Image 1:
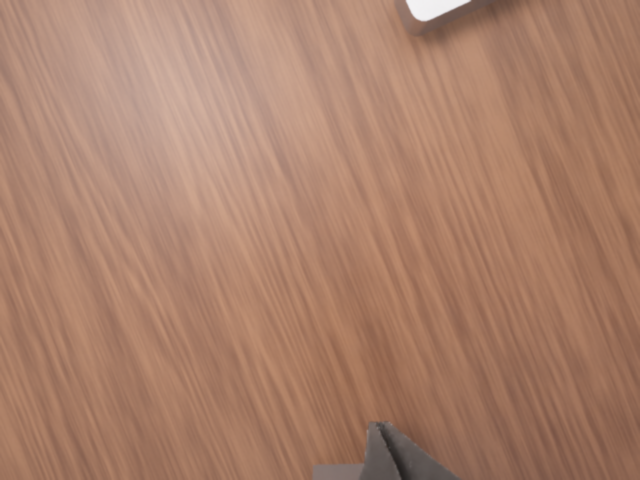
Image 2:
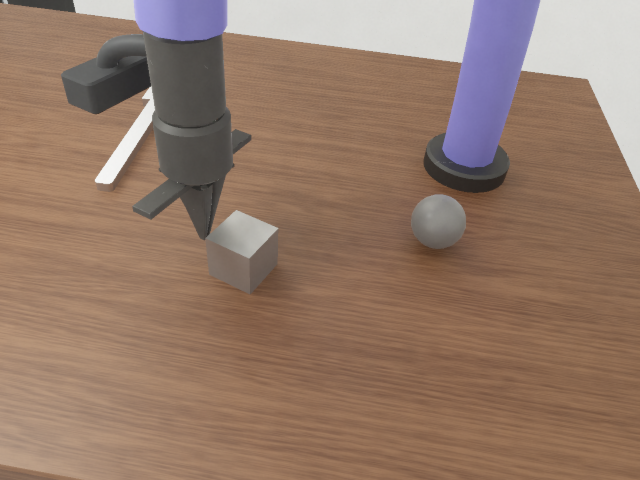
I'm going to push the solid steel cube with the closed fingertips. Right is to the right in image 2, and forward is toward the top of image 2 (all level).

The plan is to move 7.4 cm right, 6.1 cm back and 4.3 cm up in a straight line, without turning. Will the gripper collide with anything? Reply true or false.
true
